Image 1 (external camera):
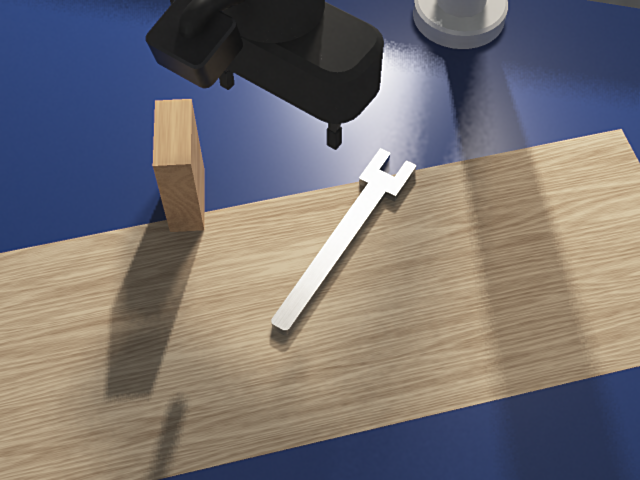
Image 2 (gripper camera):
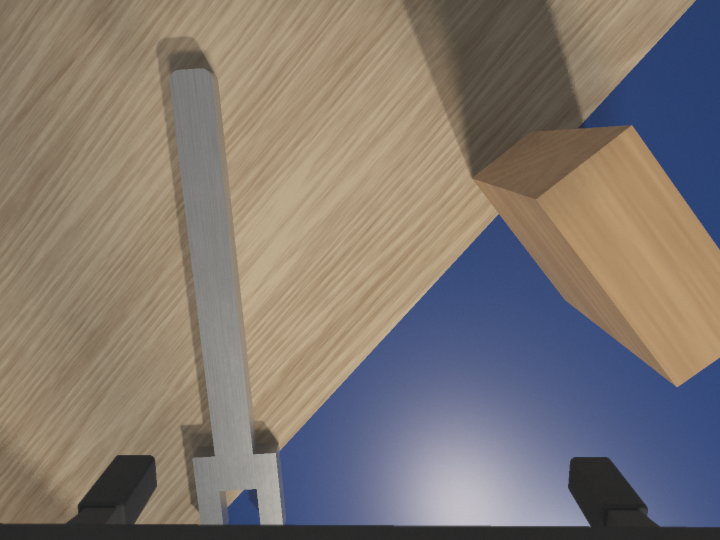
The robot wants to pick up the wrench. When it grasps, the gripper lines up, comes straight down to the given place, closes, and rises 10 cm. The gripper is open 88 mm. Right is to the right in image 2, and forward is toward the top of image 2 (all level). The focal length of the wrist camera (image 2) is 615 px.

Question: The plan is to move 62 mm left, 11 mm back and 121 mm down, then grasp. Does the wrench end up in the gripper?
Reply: Yes

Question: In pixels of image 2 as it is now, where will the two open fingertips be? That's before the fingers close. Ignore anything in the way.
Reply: (105, 342) and (319, 343)

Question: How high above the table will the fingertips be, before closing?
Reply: 5 mm

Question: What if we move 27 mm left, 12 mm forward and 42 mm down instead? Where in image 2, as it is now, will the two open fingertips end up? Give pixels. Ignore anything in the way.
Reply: (105, 352) and (422, 353)

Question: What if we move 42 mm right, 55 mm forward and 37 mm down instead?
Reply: (353, 197) and (700, 198)
